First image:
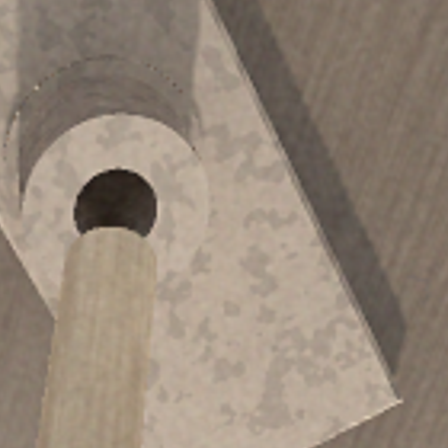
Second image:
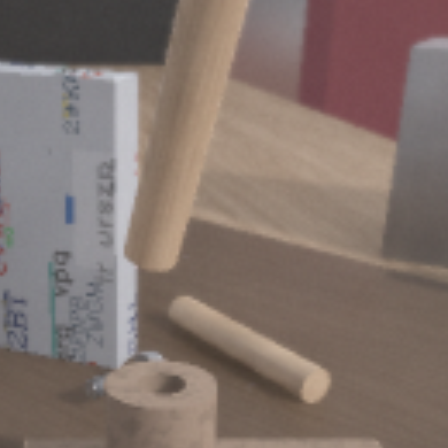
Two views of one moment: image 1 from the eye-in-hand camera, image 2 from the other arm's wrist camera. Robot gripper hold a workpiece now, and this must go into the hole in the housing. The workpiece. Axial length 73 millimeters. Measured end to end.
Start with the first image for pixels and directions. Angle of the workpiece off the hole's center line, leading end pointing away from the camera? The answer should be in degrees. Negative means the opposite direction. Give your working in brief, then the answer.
Leading end at (110, 266)
30 mm back along its center line: (89, 438)
If it were straight, that would be at (132, 360)
The difference has a component of 69.0 px away from the camera
At about 9.17 px/mm, that's 69.0 / 9.17 = 7.5 mm
Its tail end leans asin(7.5 / 30) = 14° that way, so its leading end points towards the camera
Final answer: -14

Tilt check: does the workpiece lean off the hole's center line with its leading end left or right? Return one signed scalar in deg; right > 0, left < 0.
12

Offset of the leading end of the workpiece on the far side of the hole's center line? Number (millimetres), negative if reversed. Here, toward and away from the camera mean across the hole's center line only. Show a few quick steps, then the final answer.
The first image: leading end at (110, 266), hole at (115, 211)
The second image: leading end at (150, 255), hole at (161, 383)
Let g be the gap along the axis, d the offset away from the first image's camera, and s the offset to the right in the first image
s ≈ -2.2 mm
In the first image it looks 5.8 mm out along the axis: 0.28 g + 0.96 d + 0.02 s = 5.8
In the second image it looks 25.1 mm out along the axis: 0.91 g - 0.09 d + 0.41 s = 25.1
Solving: g = 28.4 mm, d = -2.2 mm
Final answer: -2.2

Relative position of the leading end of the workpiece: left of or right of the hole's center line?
Left

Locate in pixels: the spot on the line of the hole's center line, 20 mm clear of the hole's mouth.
(128, 258)

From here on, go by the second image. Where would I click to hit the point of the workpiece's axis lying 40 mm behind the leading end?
(201, 50)

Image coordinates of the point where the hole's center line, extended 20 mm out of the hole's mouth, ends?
(163, 294)

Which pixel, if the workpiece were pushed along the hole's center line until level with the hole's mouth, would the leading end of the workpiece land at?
(148, 386)

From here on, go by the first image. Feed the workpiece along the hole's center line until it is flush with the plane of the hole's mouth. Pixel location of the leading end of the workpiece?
(94, 198)

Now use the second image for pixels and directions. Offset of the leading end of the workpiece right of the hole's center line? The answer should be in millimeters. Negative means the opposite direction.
-2.8

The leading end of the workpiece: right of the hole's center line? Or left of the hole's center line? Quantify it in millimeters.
Left, 2.8 mm
